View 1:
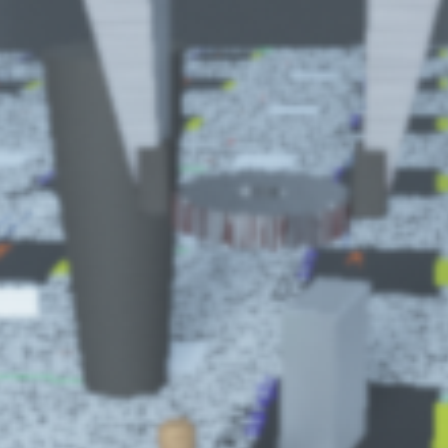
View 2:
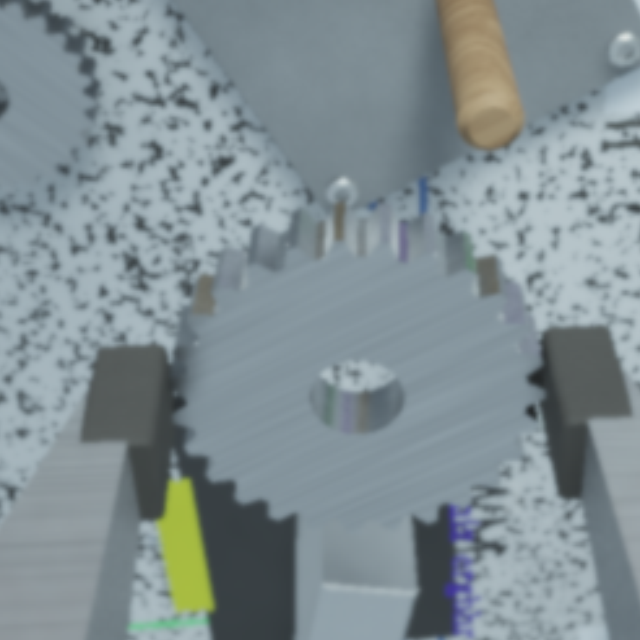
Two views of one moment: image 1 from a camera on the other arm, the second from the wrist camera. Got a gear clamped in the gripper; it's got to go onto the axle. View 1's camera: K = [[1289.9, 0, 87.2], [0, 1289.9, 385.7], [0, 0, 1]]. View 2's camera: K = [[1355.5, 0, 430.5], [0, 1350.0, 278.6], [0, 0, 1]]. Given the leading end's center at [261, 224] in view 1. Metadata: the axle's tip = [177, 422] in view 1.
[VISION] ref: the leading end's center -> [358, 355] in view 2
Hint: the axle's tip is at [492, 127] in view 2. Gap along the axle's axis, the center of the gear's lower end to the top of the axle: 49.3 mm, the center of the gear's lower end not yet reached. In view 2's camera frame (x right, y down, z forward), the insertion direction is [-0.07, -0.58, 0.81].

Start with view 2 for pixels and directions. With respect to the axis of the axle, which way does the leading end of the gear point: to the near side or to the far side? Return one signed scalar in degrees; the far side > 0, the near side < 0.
2

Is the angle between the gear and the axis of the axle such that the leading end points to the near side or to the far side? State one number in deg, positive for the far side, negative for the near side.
2
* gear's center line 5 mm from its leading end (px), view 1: [262, 202]
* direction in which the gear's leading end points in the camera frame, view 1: [0.01, 0.92, 0.40]
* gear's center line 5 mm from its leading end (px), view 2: [357, 384]
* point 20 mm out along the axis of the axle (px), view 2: [508, 203]
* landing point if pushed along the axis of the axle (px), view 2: [348, 135]
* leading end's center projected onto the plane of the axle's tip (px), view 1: [260, 427]

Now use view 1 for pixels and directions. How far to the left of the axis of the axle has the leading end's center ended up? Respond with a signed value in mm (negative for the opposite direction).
-19.7
